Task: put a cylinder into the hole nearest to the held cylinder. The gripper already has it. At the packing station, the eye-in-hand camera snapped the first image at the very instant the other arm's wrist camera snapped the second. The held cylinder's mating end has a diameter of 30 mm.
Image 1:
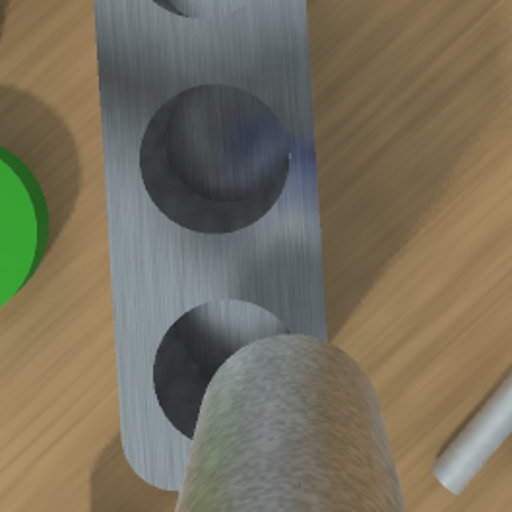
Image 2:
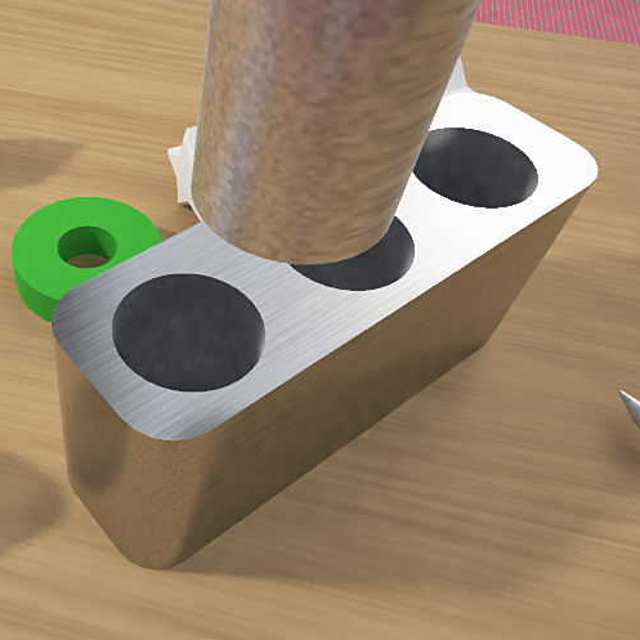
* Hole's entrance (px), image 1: [228, 374]

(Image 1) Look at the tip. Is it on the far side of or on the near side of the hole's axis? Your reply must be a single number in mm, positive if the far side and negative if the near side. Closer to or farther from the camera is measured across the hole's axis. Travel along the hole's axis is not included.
-6.7
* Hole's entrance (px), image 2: [188, 329]
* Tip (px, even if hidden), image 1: [290, 422]

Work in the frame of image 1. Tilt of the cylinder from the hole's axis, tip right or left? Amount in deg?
0 degrees
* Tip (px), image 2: [289, 200]
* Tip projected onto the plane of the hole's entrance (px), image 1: [290, 347]
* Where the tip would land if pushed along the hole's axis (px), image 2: [249, 360]
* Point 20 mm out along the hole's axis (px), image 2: [197, 257]
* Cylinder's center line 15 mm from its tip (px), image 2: [311, 112]
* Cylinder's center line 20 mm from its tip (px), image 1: [290, 474]
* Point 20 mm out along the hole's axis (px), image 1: [221, 410]

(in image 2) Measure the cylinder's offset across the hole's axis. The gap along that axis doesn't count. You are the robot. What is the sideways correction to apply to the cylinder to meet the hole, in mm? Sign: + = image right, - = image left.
-12.9 mm

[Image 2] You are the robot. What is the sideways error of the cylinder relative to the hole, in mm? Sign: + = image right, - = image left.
+12.9 mm
